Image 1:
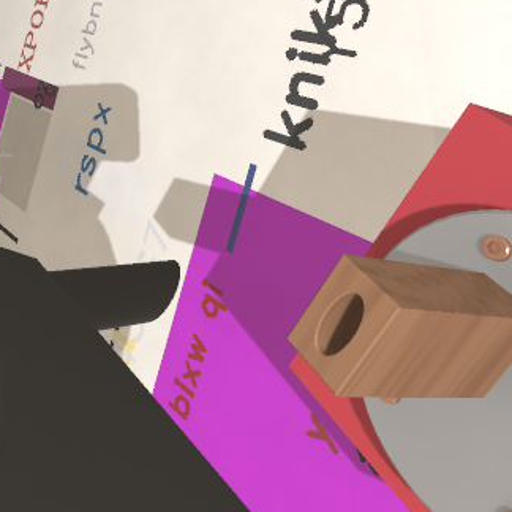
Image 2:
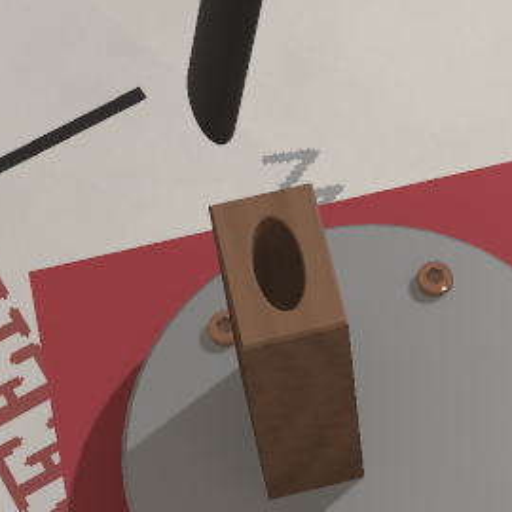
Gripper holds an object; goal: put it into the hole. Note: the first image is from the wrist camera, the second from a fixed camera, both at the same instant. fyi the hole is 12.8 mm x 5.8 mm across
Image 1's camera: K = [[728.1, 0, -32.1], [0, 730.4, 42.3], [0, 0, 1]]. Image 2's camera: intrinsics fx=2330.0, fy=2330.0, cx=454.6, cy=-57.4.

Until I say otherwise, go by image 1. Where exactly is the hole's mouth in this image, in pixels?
[338, 324]

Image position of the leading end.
[159, 291]

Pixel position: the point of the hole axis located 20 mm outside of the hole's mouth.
[256, 318]

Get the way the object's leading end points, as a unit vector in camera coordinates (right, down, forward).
[0.79, 0.12, 0.60]

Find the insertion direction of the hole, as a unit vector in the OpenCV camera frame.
[0.88, 0.21, 0.43]

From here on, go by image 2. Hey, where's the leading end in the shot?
[211, 98]

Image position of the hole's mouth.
[276, 262]

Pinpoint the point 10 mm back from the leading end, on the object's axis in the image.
[222, 41]

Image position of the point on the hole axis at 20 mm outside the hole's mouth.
[263, 175]

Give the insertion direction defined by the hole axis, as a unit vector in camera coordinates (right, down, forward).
[0.01, 0.59, 0.80]

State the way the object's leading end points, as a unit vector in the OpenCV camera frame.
[-0.19, 0.63, 0.75]

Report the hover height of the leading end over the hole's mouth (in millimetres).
37 mm

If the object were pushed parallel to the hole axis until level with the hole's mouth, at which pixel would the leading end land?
[242, 270]

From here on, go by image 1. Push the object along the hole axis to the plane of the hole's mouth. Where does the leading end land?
[321, 305]

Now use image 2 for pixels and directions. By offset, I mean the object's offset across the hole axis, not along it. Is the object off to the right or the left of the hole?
It's off to the left.

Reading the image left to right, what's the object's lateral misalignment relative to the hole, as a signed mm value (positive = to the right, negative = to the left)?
-4 mm

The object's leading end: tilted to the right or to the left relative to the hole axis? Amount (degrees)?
left, 12 degrees

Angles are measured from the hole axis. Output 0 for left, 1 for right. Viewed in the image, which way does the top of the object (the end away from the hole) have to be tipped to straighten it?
0

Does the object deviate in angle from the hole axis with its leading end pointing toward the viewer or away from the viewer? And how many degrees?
toward, 1 degree

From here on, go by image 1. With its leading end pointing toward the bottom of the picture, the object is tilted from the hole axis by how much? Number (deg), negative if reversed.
-8

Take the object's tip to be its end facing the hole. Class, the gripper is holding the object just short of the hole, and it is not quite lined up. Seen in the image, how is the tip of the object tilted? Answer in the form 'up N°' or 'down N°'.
up 8°
